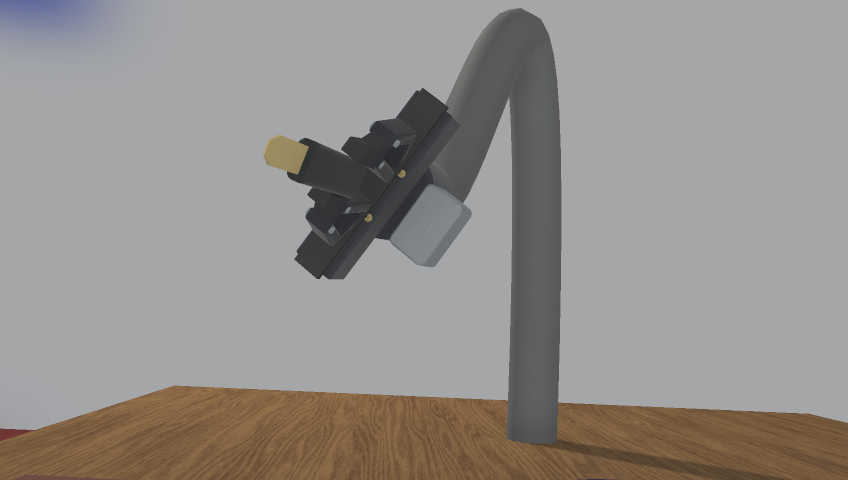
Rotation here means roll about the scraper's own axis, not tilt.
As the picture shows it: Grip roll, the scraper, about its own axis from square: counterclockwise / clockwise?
counterclockwise
